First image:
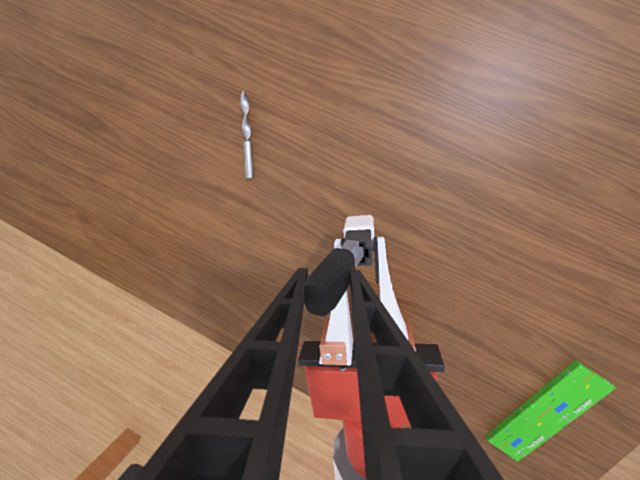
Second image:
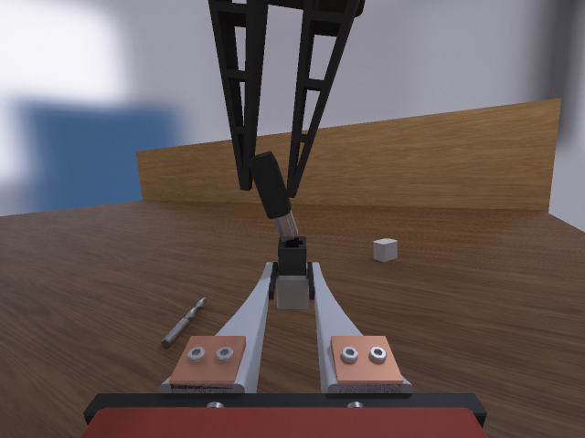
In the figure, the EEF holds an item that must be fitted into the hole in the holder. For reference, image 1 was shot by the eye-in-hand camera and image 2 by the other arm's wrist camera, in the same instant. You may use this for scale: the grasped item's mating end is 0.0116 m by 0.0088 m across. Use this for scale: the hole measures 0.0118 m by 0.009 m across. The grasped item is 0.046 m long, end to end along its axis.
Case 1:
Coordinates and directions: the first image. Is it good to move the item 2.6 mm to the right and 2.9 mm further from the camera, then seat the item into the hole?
Not yet. Tilt the item's rear end 16° to the right and 4° nearer to the camera, pivoting on its tip. Then make that move, and slide it straight in.
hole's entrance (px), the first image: x=358, y=253
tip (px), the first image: x=353, y=250
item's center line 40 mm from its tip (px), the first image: x=321, y=292
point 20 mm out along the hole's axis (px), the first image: x=356, y=272
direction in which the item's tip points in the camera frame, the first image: [0.44, -0.42, 0.80]
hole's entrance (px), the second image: x=292, y=242
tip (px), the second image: x=288, y=236
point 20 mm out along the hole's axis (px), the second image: x=292, y=207
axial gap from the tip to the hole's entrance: 2.2 mm
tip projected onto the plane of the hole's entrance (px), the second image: x=288, y=239
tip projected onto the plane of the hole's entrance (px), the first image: x=353, y=248

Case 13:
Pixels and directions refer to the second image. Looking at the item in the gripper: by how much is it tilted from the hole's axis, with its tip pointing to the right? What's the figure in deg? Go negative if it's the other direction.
17
